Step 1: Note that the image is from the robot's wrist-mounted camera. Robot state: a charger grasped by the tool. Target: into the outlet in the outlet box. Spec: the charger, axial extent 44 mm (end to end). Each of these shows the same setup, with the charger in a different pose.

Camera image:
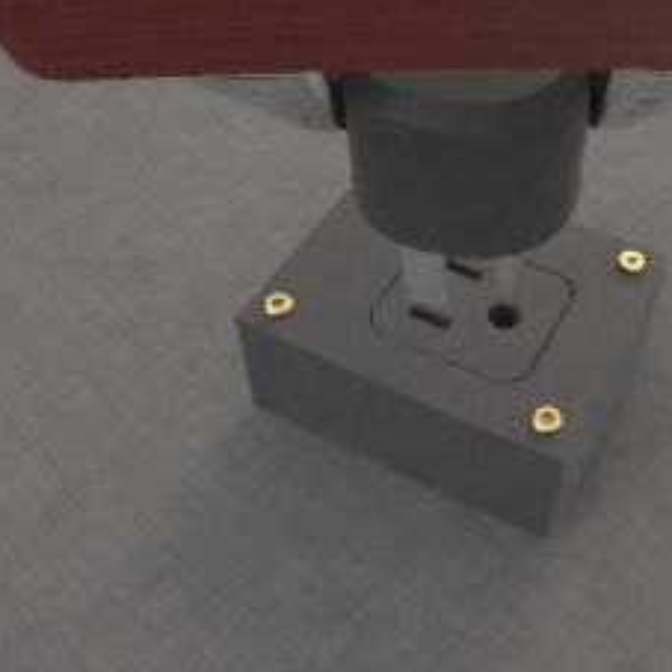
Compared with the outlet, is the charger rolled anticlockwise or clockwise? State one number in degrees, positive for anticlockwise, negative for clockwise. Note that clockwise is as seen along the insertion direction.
+10

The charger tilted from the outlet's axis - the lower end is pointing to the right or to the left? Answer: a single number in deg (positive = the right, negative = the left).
+2

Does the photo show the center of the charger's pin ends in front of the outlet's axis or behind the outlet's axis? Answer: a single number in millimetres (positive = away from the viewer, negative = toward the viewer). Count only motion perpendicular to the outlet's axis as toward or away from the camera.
-6.6

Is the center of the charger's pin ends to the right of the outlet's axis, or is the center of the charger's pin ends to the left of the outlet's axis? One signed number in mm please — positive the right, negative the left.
-0.9

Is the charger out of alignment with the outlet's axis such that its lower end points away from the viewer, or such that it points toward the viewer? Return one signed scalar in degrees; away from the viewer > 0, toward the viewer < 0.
0
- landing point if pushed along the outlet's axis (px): x=466, y=332

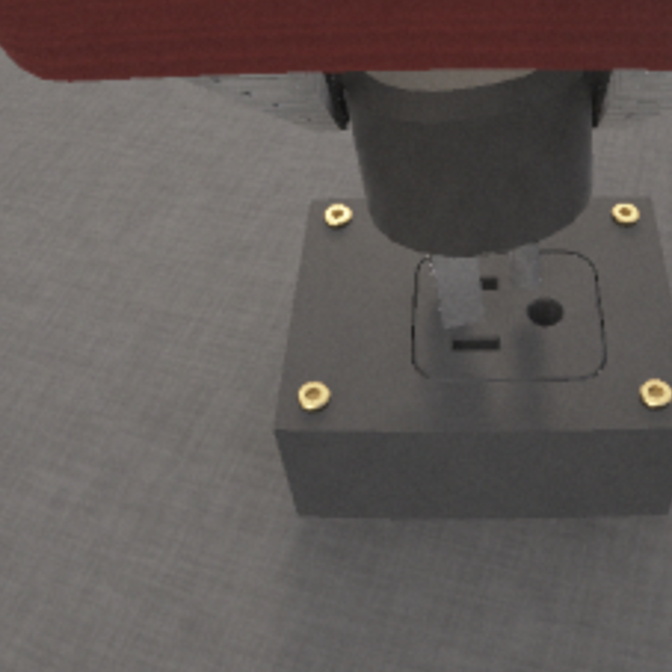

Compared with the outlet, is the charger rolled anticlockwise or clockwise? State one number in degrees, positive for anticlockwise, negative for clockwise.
+10

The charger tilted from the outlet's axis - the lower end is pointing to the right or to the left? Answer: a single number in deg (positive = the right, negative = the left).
+5

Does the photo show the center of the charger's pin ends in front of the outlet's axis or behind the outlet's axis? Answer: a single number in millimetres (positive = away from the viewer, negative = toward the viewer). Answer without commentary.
+1.4

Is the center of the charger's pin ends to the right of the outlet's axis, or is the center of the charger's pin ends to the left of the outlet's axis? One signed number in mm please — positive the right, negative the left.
-3.0

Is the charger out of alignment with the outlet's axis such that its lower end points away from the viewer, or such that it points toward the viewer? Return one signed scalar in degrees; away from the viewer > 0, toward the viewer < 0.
-4
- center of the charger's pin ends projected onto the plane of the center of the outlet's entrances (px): x=489, y=305

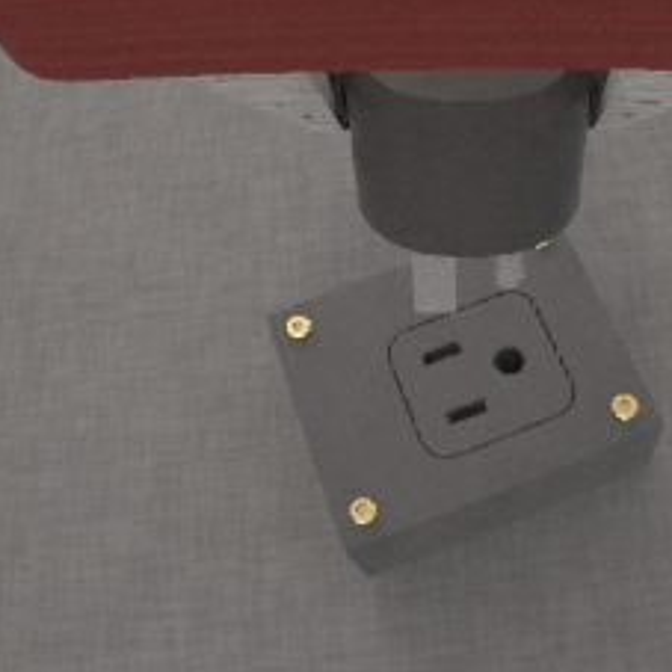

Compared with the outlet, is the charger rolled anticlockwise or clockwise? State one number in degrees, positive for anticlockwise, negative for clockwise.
-21

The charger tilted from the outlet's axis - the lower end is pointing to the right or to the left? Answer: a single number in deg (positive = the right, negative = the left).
-5

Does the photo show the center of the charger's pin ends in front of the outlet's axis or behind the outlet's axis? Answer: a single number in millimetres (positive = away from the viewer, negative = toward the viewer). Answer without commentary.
+3.2

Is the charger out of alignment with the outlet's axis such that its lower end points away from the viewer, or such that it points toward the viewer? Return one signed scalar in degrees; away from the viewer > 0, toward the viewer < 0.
-15
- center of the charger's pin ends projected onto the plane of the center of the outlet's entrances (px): x=479, y=356

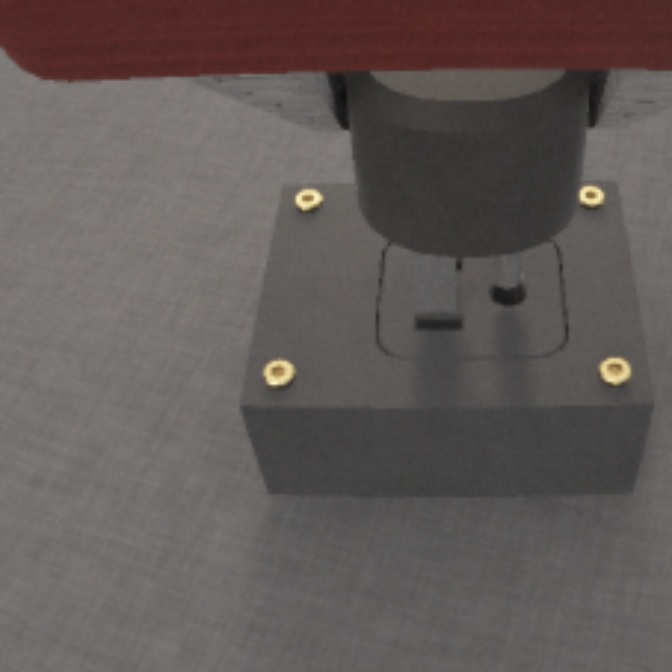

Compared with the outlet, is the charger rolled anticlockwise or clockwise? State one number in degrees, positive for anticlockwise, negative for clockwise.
0

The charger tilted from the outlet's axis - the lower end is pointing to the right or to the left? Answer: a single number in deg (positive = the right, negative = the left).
0

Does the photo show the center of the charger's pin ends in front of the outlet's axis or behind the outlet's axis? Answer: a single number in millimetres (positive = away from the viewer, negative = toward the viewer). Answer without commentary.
-0.1

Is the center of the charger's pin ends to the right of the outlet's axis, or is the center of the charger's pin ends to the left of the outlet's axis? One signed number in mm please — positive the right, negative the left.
-0.3

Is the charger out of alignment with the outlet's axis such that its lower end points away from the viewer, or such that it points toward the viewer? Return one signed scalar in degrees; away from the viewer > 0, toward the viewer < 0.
0
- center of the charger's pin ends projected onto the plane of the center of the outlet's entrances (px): x=469, y=292

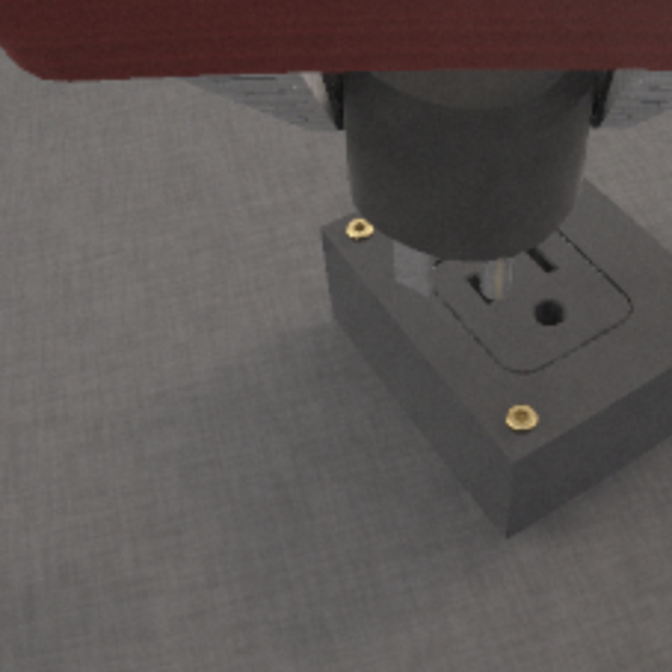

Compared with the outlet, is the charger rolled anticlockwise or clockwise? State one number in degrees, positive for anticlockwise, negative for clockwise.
+24

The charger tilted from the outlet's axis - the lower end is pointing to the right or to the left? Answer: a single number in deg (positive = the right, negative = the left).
-1

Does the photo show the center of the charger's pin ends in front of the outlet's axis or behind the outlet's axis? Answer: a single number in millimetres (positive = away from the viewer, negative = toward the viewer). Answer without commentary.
-8.1

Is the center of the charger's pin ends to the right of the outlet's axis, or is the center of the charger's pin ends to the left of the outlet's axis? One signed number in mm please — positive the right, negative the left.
-10.9

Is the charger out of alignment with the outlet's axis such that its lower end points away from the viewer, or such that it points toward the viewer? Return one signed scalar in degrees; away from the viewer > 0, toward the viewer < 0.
+1
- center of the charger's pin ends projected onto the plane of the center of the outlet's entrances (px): x=463, y=323

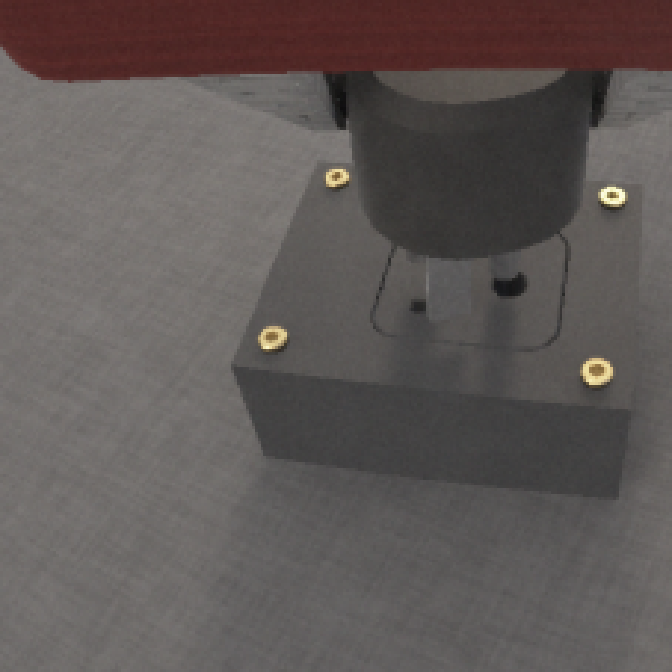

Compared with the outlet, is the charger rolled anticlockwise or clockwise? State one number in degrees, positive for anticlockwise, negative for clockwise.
+27

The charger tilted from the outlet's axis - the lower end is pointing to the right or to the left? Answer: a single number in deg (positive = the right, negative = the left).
-2

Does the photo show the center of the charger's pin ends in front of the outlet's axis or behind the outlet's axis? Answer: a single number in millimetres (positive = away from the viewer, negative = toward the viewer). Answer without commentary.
-2.6

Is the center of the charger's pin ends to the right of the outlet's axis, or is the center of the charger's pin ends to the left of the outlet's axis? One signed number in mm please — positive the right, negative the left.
-0.7

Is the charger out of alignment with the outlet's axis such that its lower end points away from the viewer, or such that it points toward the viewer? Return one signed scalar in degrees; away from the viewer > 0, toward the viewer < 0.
0
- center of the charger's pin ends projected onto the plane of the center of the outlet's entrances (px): x=470, y=292

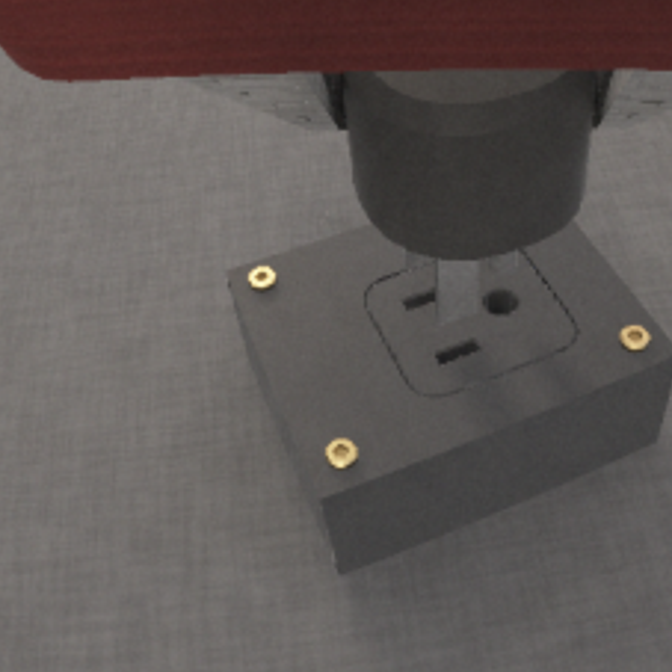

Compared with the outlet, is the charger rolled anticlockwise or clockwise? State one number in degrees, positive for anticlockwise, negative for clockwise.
0

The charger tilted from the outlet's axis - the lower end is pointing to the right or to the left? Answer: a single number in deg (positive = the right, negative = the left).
0

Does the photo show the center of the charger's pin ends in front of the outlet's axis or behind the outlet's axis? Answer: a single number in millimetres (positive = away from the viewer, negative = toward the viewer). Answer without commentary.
0.0

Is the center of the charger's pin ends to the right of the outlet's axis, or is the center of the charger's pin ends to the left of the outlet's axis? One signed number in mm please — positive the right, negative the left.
+0.1

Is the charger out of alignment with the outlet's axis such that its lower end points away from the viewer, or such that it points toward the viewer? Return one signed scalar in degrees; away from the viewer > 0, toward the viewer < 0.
0
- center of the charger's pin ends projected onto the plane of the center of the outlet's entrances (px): x=469, y=313

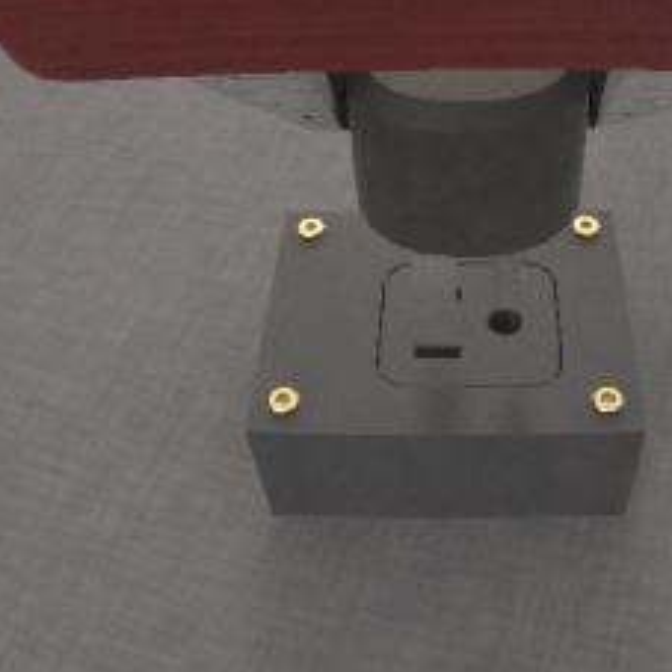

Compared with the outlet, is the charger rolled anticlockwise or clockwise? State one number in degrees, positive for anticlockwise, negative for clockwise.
0

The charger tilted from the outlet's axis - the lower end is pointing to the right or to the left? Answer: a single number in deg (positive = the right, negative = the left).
0

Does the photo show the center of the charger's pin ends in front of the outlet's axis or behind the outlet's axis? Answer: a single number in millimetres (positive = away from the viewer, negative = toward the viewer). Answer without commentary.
0.0

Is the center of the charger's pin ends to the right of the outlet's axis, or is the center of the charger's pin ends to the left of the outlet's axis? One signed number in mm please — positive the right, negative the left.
0.0

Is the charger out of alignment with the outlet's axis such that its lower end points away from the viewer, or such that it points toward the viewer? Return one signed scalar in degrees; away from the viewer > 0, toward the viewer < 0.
0
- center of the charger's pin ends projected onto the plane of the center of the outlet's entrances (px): x=469, y=321
